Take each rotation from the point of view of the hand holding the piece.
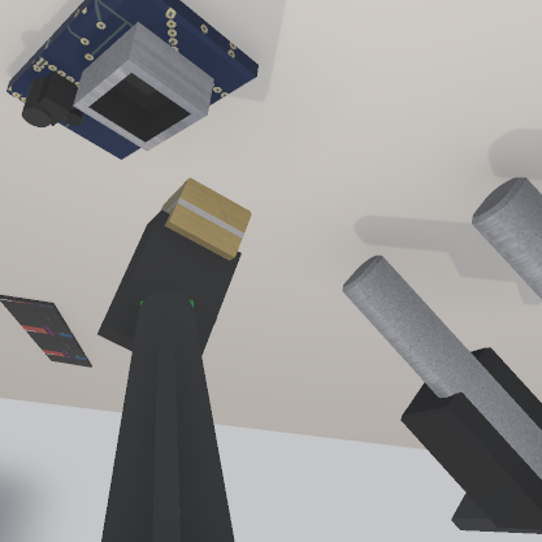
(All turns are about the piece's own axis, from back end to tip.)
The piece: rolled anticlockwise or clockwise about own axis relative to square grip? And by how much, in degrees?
23 deg clockwise
